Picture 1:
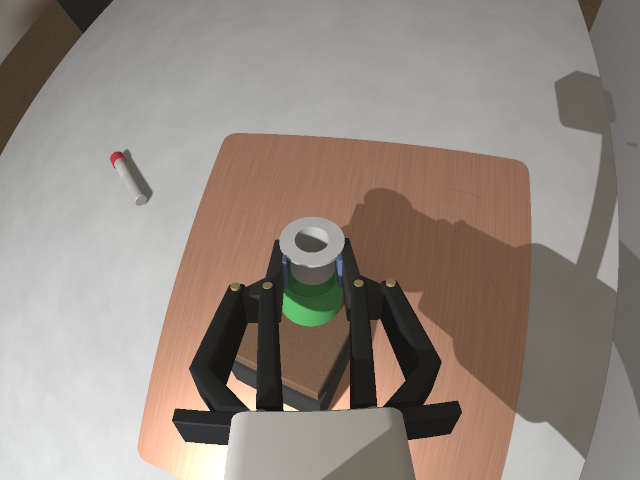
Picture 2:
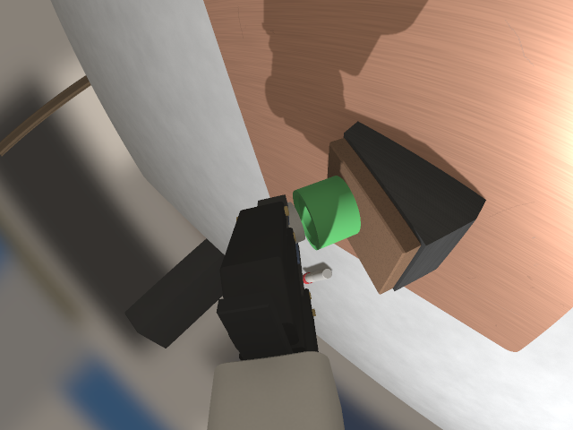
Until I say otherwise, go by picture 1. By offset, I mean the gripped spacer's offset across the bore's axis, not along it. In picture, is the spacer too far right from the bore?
Yes
